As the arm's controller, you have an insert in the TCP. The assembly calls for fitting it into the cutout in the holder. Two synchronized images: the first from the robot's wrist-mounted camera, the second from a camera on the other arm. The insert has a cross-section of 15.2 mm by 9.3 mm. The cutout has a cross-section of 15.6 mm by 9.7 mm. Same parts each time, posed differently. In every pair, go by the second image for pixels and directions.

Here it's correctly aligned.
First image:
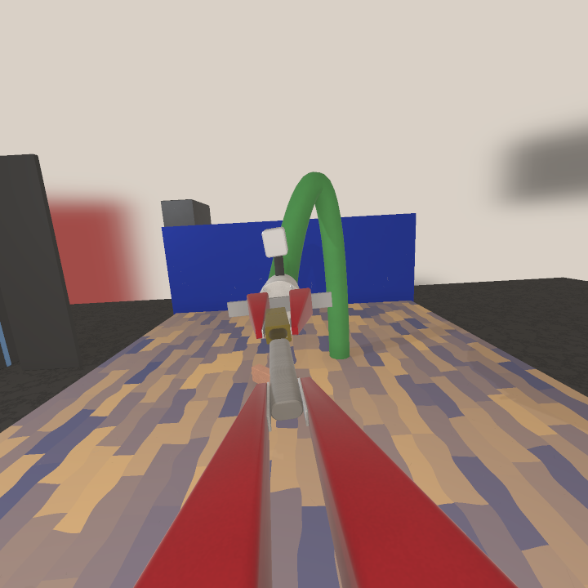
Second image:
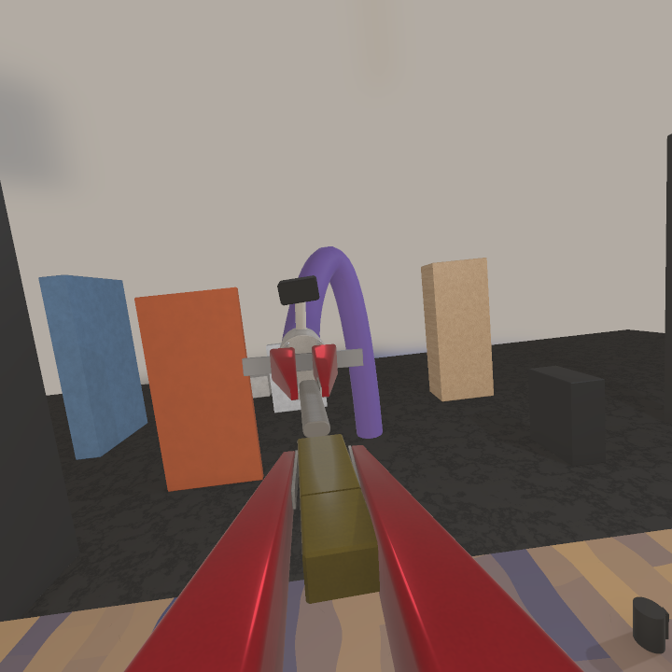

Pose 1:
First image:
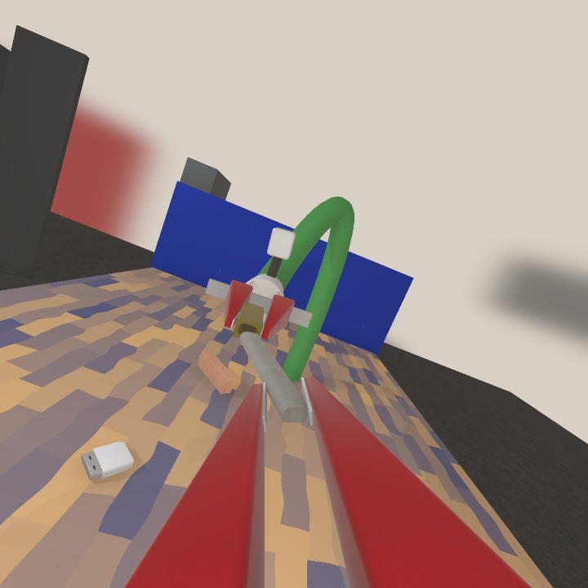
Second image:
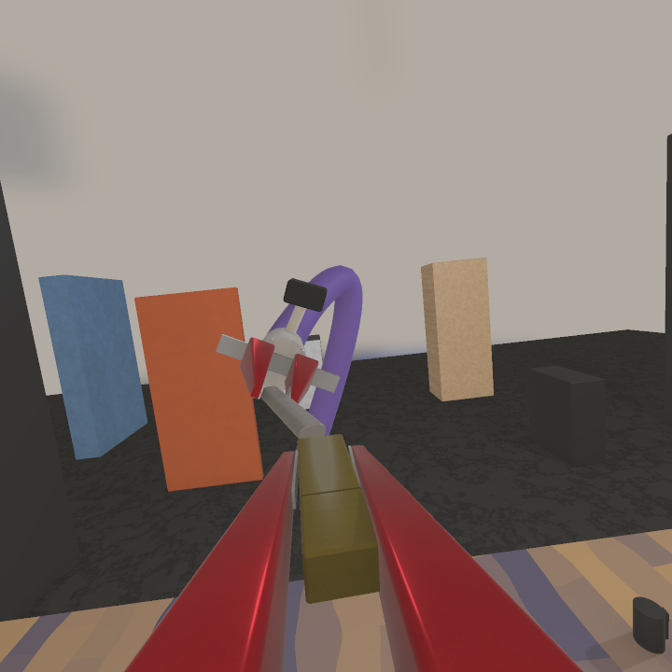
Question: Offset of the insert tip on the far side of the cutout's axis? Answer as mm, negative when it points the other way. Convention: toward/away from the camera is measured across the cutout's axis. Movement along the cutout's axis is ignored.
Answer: -1.5

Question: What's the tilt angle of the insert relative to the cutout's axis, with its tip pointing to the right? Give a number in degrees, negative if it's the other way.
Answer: 18

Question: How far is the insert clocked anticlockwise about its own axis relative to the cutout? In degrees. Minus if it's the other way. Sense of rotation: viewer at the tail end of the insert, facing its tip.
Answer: 0

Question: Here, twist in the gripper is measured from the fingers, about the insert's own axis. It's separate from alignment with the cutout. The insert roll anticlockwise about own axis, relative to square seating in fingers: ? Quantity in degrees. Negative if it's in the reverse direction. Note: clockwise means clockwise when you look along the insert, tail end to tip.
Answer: -27

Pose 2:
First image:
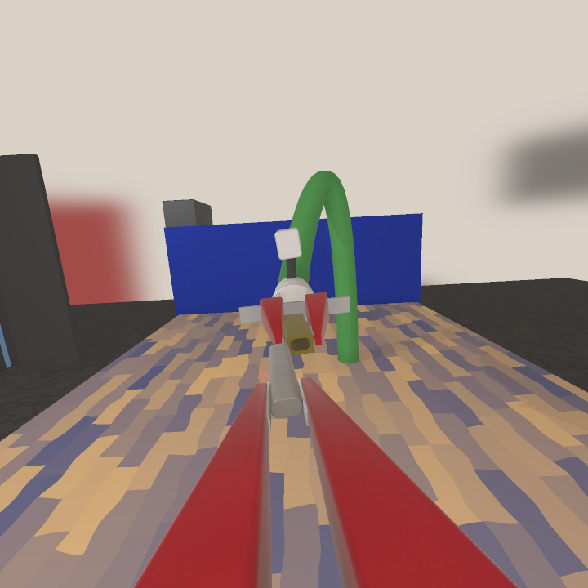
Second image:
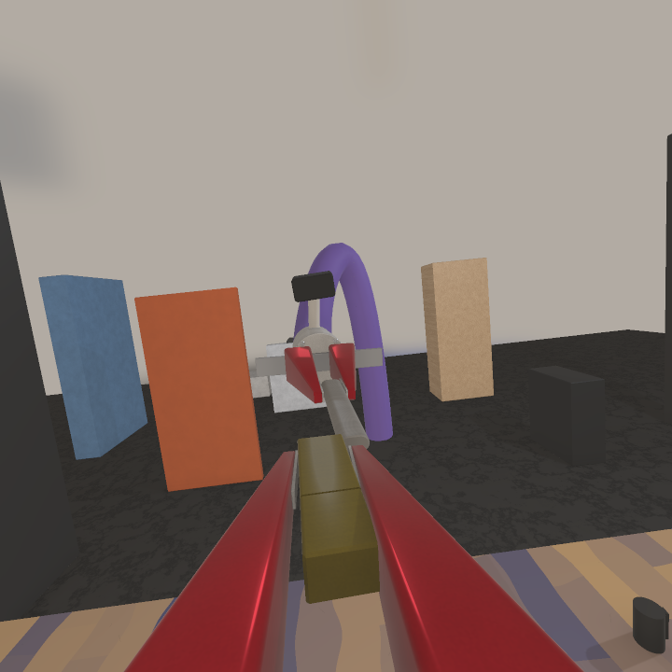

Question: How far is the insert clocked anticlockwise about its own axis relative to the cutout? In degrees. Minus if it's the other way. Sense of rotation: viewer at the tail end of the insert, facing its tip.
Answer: 0

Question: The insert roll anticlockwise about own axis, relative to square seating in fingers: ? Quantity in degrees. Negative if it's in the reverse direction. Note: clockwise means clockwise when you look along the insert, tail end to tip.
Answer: 0
